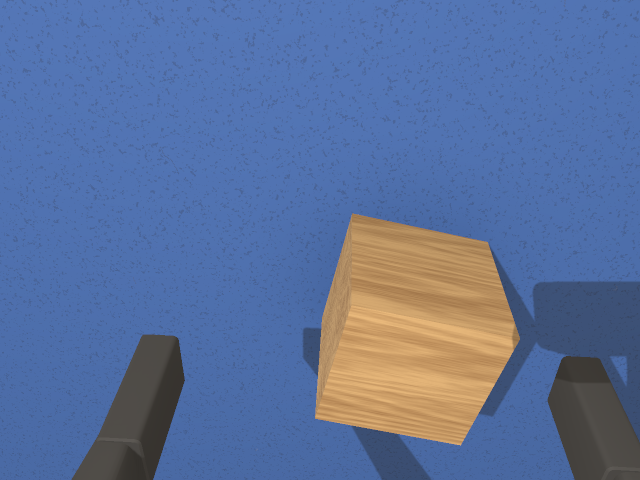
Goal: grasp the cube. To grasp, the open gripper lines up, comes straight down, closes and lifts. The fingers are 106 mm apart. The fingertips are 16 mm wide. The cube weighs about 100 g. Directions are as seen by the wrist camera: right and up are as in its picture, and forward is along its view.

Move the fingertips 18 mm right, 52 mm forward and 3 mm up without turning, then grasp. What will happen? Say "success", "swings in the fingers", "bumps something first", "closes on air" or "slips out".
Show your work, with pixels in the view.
Open fingertips: [263, 321] and [547, 336]
Their height above the table: 32 mm
Way in: clear.
The fingers overlap it by 24 mm from their tips.
Width at the pads: 58 mm
Once gripped, the pads press on it about 10° from head-on.
Weight: about 100 g
Center of mass: [405, 326], 3 mm horizontally from the middle of where it's gripped
The pads can hold that.
Answer: success
